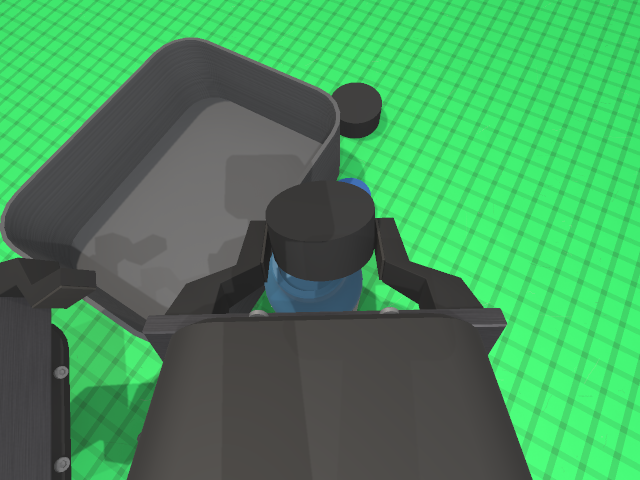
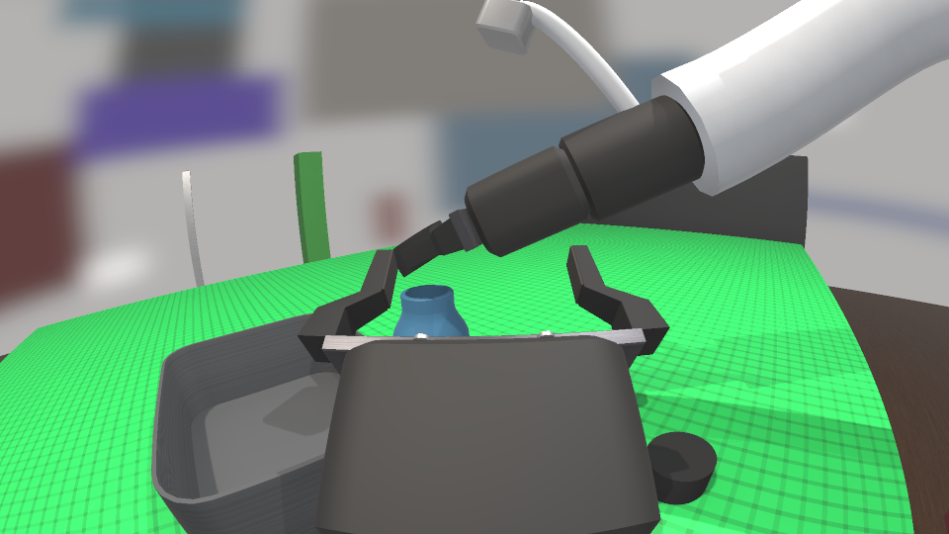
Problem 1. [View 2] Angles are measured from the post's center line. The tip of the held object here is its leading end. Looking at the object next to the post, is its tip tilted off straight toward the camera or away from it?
Its tip is tilted off toward the camera.
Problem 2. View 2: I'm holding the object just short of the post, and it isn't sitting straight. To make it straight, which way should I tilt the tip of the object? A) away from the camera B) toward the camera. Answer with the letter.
A
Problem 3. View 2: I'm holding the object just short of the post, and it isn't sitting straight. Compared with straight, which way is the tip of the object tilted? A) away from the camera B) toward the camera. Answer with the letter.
B
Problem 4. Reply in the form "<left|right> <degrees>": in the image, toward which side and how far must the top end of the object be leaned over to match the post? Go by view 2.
right 28.0
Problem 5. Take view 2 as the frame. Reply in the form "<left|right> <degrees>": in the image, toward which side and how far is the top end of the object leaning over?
left 28.0
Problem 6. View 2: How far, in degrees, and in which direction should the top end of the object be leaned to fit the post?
28.0° to the right
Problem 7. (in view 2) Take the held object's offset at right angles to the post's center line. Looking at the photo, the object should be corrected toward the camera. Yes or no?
Yes
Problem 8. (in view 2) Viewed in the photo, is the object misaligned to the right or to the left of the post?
Right
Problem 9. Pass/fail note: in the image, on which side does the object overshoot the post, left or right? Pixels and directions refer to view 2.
Right
